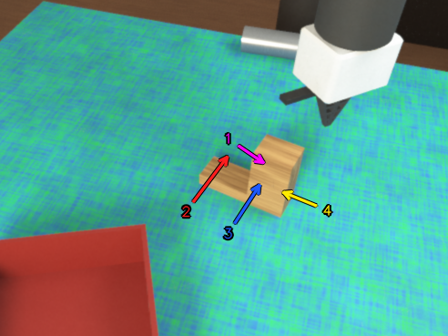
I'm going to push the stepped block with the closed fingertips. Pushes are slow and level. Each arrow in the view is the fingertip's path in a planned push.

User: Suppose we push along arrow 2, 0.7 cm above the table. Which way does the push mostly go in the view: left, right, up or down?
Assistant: up

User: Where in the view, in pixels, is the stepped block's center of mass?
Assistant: (264, 177)

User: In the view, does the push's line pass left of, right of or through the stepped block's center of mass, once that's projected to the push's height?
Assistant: Left of it

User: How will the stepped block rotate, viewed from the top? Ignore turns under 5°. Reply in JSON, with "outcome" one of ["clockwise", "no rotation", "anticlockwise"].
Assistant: {"outcome": "clockwise"}
